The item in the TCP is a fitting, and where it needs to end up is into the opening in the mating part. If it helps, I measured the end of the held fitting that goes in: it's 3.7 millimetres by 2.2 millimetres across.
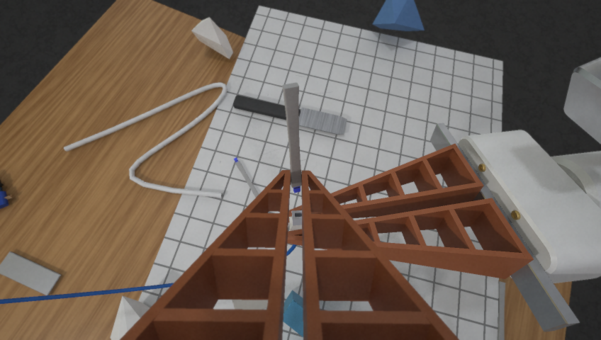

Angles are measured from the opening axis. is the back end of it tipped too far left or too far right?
left
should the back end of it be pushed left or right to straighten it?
right
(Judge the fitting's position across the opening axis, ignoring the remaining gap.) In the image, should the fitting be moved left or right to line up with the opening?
Right
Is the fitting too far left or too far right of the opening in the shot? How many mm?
Left, 1 mm
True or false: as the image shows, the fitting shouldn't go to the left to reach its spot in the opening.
True
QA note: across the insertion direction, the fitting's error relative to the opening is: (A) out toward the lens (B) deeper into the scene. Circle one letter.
B
